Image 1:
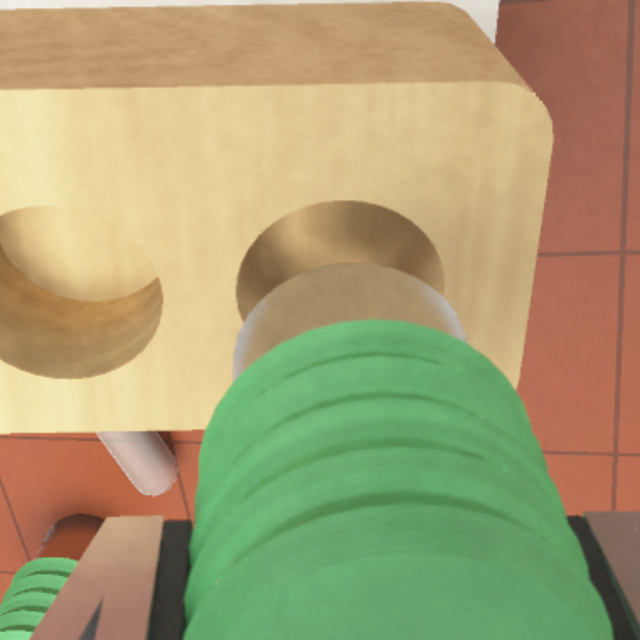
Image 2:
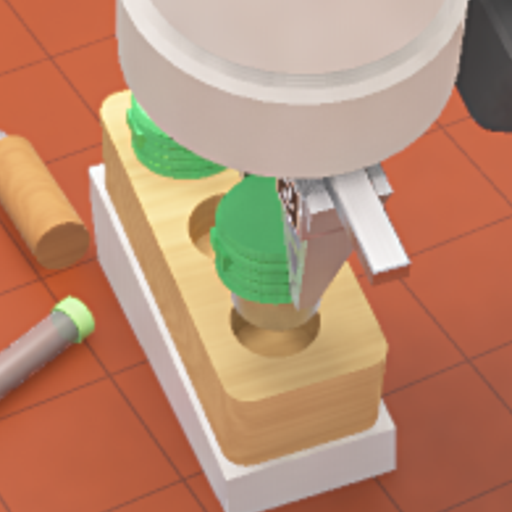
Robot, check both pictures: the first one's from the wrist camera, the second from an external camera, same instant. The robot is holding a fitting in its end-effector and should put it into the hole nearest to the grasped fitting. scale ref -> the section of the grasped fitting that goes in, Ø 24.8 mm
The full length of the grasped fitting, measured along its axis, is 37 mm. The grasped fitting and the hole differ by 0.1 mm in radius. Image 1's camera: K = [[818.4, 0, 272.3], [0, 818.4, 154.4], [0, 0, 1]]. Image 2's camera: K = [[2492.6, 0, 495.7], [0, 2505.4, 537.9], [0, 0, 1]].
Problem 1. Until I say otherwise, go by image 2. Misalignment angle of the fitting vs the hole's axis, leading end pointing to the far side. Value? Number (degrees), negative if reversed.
0
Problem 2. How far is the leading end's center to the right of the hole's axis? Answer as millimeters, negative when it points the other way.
-0.1
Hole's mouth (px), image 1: [340, 292]
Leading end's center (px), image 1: [349, 355]
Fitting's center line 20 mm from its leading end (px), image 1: [369, 507]
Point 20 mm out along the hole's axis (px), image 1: [357, 410]
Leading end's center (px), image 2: [276, 295]
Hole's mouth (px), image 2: [275, 320]
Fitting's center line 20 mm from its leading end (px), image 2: [278, 250]
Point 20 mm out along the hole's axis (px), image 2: [277, 277]
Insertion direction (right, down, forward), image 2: [-0.11, 0.51, 0.86]
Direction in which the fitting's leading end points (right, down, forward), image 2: [-0.11, 0.51, 0.85]
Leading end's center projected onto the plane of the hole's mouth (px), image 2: [274, 320]
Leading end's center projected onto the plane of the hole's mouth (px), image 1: [340, 292]
